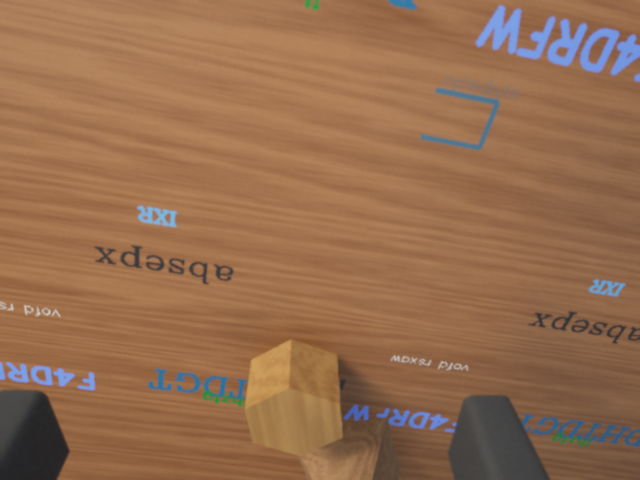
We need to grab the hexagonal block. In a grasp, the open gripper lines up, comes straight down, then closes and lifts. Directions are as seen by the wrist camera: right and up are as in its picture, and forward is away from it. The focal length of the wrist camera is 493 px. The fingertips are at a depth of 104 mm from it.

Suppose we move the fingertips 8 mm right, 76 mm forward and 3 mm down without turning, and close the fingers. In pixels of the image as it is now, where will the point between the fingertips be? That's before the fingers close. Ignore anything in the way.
(306, 356)

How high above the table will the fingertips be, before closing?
13 mm

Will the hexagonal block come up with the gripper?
No.
